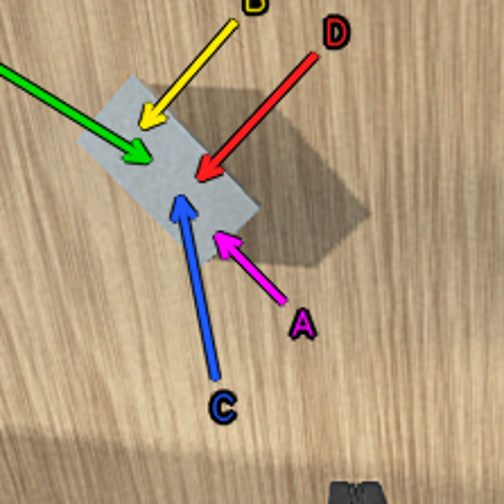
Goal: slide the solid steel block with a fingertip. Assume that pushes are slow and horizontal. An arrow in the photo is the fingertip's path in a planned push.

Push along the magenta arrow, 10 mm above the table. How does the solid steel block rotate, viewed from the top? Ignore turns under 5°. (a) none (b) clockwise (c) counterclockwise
a
